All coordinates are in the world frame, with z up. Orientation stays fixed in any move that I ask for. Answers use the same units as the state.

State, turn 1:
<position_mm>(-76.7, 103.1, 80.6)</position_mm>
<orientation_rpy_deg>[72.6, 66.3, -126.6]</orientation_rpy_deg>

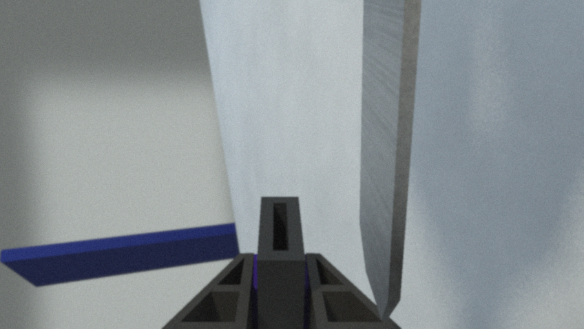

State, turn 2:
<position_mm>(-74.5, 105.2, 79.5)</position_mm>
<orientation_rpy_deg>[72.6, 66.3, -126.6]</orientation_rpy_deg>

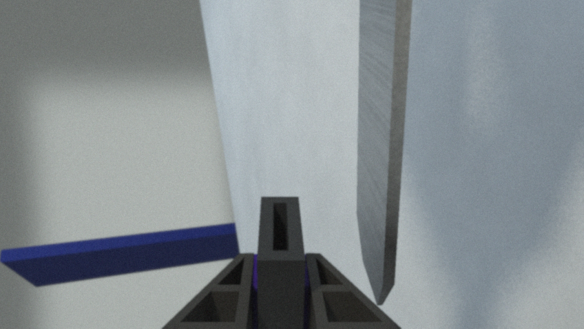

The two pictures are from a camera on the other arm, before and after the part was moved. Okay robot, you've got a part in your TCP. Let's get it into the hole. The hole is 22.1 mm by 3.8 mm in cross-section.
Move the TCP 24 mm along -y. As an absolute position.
(-74.5, 81.2, 79.5)
